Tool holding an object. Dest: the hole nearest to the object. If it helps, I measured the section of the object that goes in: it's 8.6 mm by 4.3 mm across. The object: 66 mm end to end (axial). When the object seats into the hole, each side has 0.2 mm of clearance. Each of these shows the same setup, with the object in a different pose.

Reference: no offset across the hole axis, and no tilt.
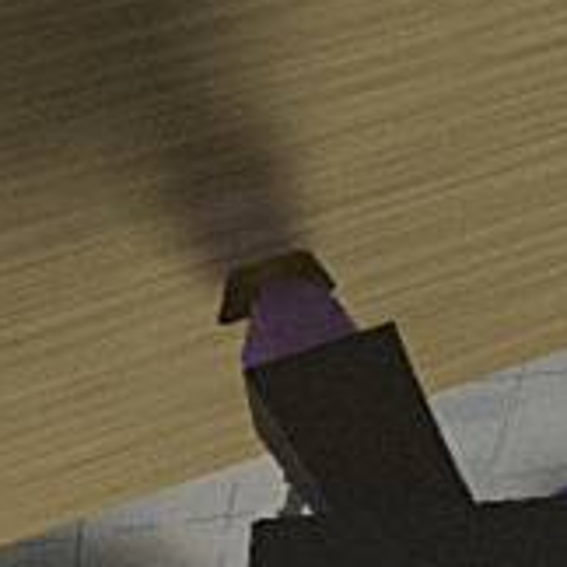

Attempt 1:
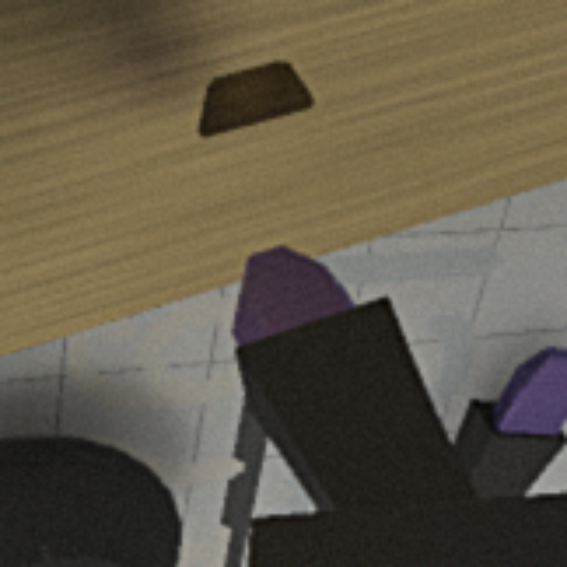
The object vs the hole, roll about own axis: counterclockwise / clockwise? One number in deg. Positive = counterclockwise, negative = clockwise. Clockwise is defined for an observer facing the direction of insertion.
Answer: 1

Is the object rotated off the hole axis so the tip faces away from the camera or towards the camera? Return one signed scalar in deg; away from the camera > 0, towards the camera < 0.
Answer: -3

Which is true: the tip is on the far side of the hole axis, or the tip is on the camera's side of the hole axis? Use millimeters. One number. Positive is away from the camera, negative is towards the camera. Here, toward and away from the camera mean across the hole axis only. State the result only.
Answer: 4.0
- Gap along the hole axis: 11.7 mm
